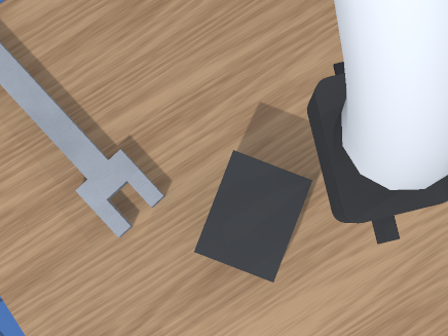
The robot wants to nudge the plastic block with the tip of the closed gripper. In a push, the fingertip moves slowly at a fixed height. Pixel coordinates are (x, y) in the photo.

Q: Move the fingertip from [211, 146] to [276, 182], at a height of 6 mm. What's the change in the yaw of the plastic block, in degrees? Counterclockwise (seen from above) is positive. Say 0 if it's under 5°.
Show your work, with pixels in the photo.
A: In the photo, it goes mostly right.
The center of mass is at [253, 216].
The push's line passes above the center of mass.
Pushing right, above the center of mass, turns it clockwise.
Answer: -47
